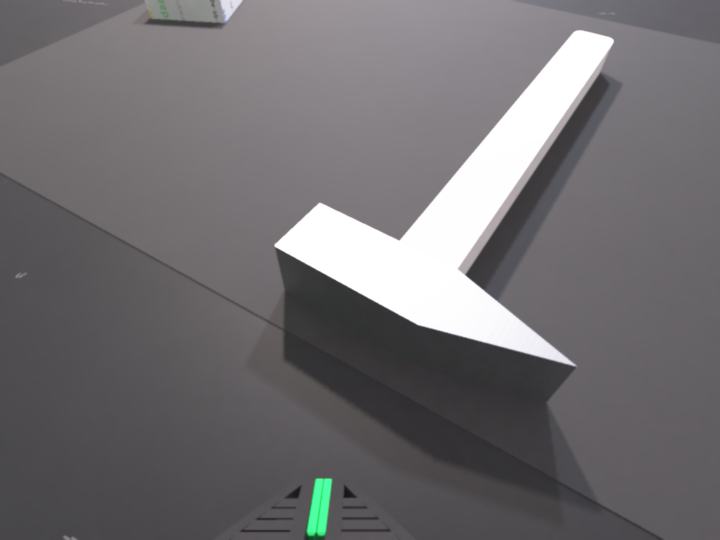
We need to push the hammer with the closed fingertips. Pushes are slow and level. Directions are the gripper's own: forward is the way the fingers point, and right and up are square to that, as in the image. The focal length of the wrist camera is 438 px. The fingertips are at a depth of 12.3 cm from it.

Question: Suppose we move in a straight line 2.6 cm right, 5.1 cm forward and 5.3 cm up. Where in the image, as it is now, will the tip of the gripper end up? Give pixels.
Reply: [401, 278]

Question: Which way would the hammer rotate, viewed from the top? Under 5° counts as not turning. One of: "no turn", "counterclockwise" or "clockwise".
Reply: no turn

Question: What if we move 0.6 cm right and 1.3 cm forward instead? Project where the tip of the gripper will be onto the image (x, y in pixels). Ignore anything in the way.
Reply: [346, 460]
